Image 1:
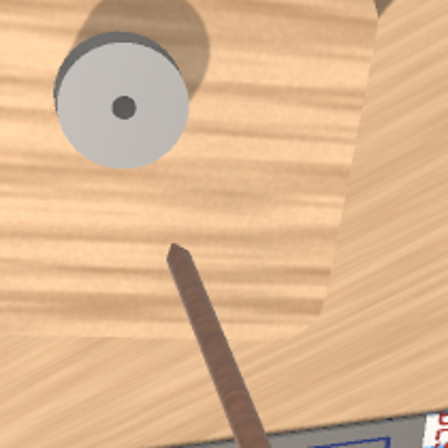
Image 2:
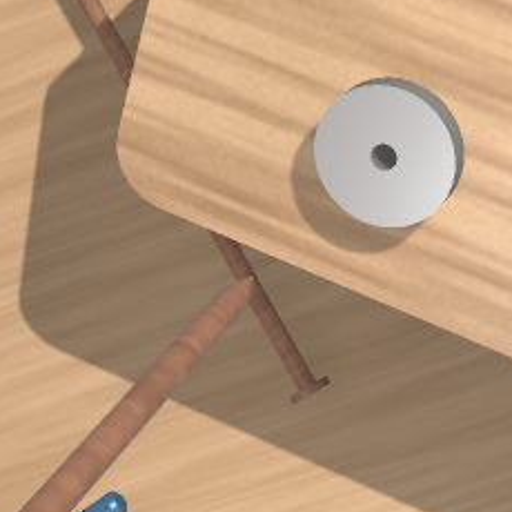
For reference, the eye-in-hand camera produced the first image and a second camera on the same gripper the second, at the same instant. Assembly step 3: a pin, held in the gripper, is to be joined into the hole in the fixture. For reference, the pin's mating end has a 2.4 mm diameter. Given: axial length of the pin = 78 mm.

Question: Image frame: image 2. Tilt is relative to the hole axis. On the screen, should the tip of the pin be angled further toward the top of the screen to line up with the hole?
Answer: No

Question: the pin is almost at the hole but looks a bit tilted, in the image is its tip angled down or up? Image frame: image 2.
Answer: its tip is angled up.

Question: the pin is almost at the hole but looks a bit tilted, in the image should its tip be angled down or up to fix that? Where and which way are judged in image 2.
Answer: its tip should be angled down.
